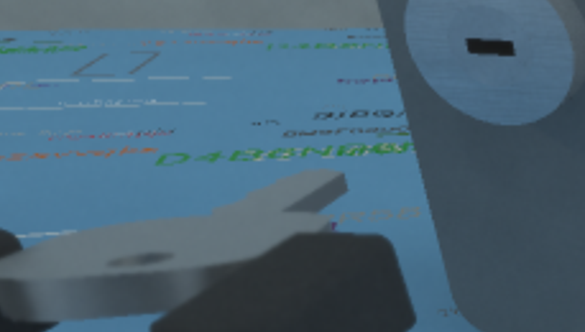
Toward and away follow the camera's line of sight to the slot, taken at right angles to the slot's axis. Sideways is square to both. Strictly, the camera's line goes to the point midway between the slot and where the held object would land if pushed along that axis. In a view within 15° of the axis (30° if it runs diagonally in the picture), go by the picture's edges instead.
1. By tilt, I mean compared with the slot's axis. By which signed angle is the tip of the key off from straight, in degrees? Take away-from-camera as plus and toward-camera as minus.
+19°
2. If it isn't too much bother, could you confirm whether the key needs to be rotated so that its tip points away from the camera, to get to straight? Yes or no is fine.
No
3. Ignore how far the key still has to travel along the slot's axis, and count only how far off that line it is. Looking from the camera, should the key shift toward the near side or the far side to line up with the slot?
Near side
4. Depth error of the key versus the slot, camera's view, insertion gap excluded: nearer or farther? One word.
farther
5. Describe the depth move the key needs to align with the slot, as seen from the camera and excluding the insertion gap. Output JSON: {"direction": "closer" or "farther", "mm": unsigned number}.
{"direction": "closer", "mm": 5.0}
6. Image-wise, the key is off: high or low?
Low
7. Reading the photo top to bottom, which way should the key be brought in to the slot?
Toward the top
